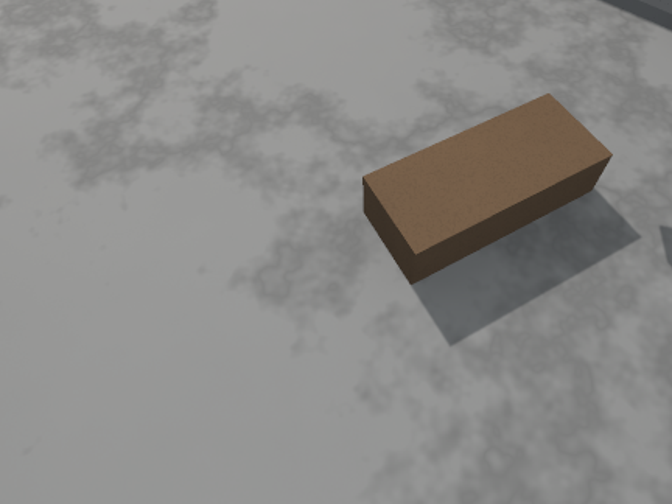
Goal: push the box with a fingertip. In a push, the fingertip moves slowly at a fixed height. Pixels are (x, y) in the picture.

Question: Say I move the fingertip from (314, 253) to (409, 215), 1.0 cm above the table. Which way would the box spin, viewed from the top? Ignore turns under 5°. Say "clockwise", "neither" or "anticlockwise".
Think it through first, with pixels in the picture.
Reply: In the picture, it goes mostly right.
The center of mass is at (483, 184).
The push's line passes through the center of mass.
Pushing right, through the center of mass, slides it with almost no turn.
Answer: neither
